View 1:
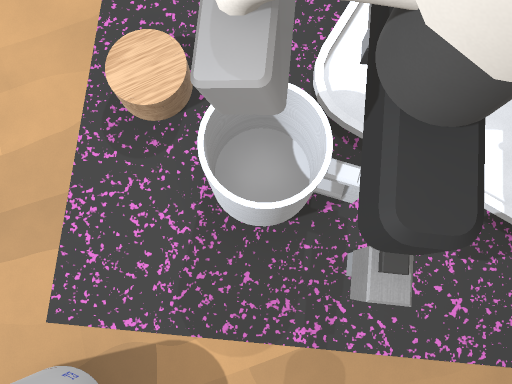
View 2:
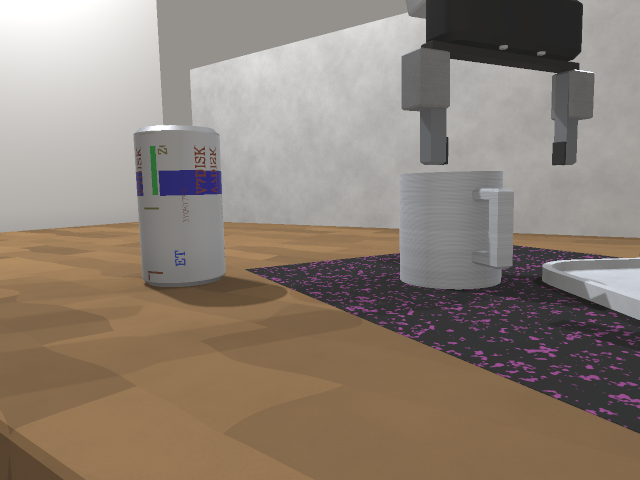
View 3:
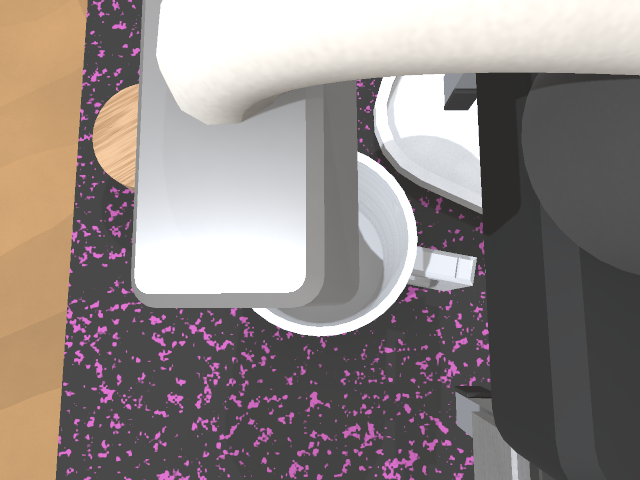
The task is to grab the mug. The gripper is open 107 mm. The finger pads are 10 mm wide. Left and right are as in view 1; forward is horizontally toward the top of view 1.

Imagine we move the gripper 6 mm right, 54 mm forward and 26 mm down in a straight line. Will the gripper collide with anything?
Yes
